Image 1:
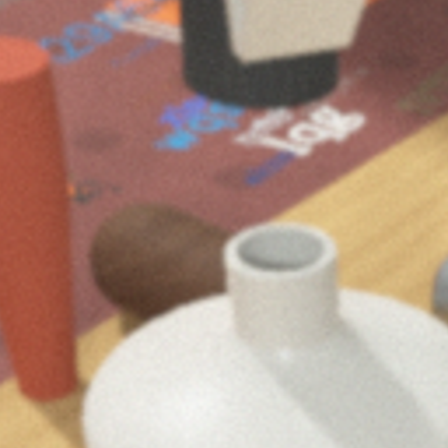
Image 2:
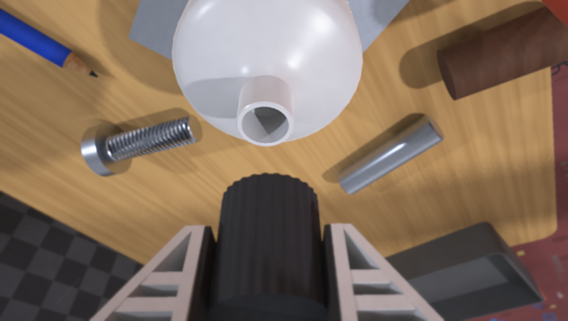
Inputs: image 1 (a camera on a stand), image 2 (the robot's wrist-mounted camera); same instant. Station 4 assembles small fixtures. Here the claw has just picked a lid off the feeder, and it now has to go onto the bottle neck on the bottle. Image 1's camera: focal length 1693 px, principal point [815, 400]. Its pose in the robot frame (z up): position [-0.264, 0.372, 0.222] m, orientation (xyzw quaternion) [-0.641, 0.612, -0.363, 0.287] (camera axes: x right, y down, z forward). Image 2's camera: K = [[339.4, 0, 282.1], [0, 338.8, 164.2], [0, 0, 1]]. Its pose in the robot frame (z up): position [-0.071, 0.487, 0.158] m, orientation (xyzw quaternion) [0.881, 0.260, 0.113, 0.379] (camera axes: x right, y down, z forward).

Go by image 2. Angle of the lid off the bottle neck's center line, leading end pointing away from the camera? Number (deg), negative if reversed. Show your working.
Leading end at [270, 203]
20 mm back along its center line: [268, 293]
If it were straight, that would be at [267, 292]
The difference has a component of 1.6 px away from the camera
At about 2.27 px/mm, that's 1.6 / 2.27 = 0.7 mm
Its tail end leans asin(0.7 / 20) = 2° that way, so its leading end points towards the camera
Answer: -2
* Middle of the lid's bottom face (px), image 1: [261, 78]
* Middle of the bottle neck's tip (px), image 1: [281, 249]
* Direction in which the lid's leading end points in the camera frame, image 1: [-0.14, 0.83, 0.55]
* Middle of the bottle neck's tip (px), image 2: [265, 125]
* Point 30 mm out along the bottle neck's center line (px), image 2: [260, 216]
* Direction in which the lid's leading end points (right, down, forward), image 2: [-0.01, -0.75, 0.66]
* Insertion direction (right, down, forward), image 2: [0.00, -0.73, 0.69]
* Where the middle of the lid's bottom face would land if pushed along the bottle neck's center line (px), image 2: [272, 124]
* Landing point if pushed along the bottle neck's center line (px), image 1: [274, 243]
